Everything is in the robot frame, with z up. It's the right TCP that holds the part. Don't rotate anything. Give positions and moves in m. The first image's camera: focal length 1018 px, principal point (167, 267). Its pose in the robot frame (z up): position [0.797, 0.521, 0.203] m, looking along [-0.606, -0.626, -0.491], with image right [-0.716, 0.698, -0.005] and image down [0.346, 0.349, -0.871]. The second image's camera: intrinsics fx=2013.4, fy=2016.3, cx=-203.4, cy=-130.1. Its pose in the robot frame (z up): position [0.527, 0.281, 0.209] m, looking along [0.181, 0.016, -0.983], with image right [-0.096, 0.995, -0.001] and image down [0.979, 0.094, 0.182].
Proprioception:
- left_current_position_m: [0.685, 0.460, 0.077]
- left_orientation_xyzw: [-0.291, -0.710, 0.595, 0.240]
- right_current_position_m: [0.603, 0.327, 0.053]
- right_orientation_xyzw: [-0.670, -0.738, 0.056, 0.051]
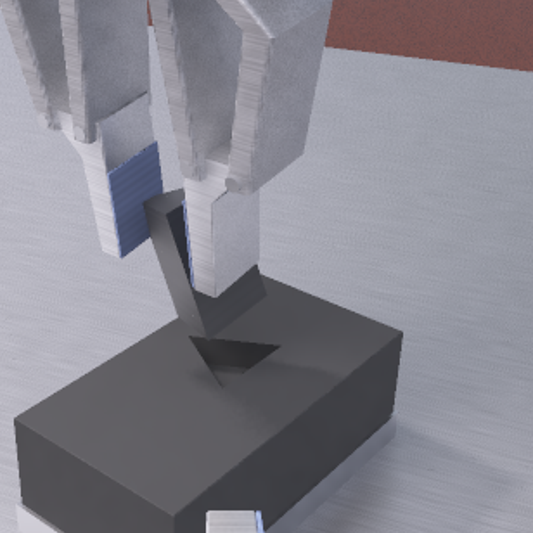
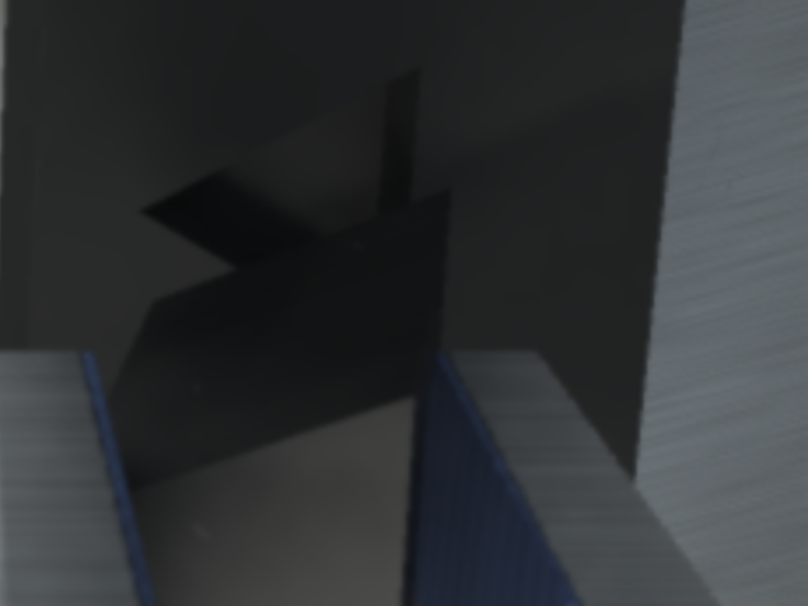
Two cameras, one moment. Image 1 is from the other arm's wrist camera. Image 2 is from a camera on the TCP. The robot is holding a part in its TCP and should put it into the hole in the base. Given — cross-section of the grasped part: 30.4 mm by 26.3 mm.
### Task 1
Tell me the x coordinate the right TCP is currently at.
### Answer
0.603
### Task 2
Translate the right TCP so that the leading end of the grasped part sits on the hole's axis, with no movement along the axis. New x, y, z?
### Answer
[0.598, 0.328, 0.053]
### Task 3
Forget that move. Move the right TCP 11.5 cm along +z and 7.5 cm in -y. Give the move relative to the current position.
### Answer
[0.000, -0.075, 0.115]
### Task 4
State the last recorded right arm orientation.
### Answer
[-0.670, -0.738, 0.056, 0.051]
